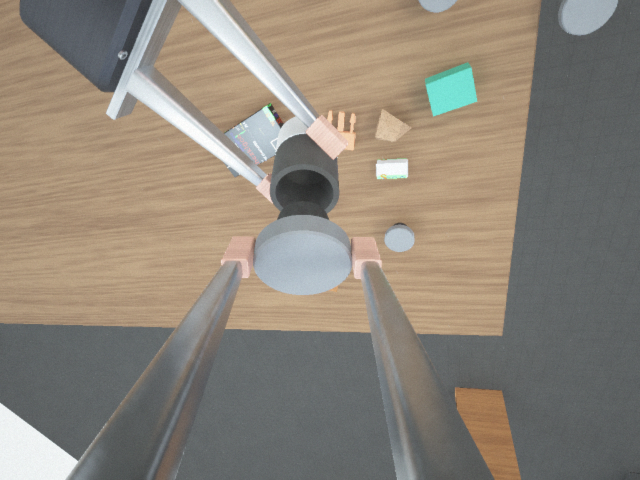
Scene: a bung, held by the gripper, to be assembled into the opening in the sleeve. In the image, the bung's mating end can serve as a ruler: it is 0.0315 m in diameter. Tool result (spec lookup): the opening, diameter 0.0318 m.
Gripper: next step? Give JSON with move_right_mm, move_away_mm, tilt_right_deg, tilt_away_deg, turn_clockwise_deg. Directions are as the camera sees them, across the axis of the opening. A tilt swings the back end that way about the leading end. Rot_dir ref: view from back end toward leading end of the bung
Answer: {"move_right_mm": 0.0, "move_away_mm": 0.0, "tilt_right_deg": -2, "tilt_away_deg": 0, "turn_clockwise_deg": 0}

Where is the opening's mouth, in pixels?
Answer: (304, 194)

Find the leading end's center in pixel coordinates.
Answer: (303, 220)

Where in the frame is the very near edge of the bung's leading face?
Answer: (304, 201)

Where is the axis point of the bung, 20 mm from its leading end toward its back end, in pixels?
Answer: (303, 250)

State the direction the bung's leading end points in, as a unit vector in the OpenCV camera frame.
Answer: [-0.03, -0.73, 0.69]

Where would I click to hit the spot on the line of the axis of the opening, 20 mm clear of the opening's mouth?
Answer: (303, 218)

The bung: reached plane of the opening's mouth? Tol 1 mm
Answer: No

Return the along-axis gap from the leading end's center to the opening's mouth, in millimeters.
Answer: 21.5 mm

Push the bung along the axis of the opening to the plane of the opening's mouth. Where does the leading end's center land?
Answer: (304, 193)
